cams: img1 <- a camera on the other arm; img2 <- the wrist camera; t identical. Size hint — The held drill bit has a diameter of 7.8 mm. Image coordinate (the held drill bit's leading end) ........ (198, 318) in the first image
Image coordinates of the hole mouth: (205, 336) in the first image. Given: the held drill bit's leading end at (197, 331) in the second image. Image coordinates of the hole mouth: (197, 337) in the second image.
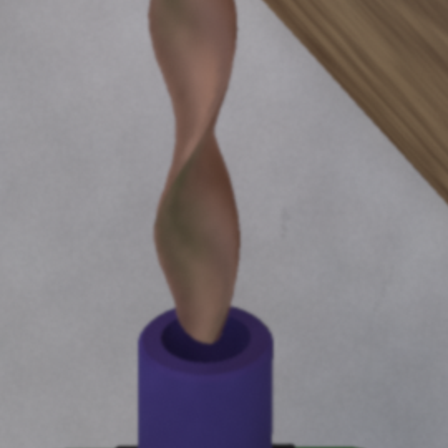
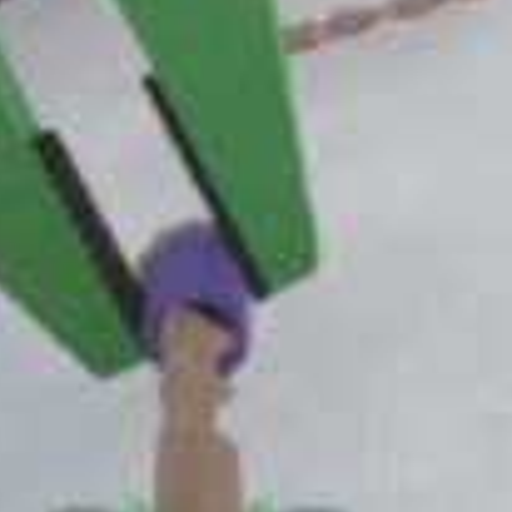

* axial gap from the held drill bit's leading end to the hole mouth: 2.4 mm
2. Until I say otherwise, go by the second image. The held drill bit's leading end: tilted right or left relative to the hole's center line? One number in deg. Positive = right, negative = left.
-0.1
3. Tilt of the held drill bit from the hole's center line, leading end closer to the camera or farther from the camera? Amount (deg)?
farther, 2.4 deg
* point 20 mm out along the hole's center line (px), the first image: (207, 123)
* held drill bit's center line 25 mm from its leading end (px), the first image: (193, 48)
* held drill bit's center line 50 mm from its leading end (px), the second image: (198, 473)
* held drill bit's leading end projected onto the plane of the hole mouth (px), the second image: (197, 324)
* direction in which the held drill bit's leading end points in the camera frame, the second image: [0.00, -0.31, 0.95]
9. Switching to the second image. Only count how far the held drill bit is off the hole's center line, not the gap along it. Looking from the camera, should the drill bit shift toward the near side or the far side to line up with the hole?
Far side
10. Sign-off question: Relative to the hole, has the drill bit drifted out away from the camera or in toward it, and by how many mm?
In toward the camera, 1.4 mm
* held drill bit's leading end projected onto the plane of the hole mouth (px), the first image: (198, 344)
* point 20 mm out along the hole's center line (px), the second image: (197, 393)
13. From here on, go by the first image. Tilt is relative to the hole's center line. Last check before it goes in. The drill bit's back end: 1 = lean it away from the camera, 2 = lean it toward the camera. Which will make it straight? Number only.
1
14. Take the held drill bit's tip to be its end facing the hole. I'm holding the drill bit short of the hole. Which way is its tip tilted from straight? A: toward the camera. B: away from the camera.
B
